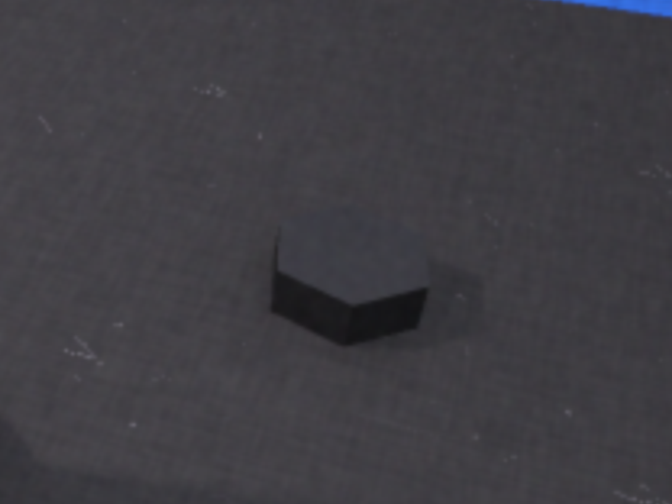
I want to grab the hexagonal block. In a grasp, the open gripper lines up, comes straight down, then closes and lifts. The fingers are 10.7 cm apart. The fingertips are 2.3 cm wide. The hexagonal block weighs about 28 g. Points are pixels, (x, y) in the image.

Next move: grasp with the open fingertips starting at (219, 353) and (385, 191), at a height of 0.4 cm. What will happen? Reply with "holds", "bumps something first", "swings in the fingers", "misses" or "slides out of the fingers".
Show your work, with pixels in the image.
Way in: clear.
The fingers overlap it by 1.3 cm from their tips.
Width at the pads: 4.5 cm
Once gripped, the pads press on it head-on.
Weight: about 28 g
Center of mass: (347, 272), 1.3 cm horizontally from the middle of where it's gripped
The pads can hold that.
Answer: holds
